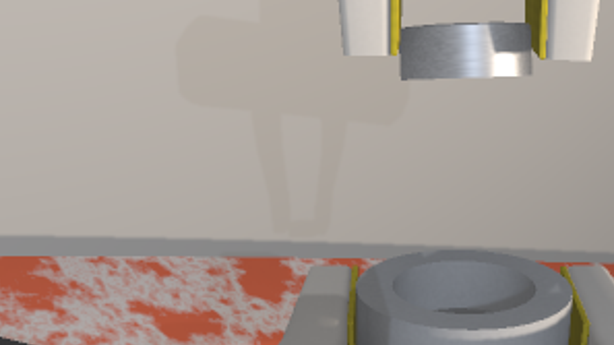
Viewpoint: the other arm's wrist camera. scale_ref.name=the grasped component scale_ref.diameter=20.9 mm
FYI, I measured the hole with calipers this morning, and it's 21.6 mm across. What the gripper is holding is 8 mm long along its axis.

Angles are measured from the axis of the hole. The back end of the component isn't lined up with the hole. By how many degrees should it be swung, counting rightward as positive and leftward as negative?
+4°
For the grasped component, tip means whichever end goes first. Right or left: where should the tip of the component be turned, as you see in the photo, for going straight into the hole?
left
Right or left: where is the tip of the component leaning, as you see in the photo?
right
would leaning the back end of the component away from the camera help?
no
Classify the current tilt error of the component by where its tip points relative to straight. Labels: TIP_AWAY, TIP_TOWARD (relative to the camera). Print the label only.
TIP_TOWARD
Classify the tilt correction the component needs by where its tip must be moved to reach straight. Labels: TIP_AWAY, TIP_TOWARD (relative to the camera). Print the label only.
TIP_AWAY
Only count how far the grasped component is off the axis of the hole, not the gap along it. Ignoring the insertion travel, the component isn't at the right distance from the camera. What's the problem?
It's too far from the camera.
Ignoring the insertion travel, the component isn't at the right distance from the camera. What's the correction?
Bring it closer to the camera.
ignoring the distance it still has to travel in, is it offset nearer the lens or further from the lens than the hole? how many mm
further from the lens, 17 mm
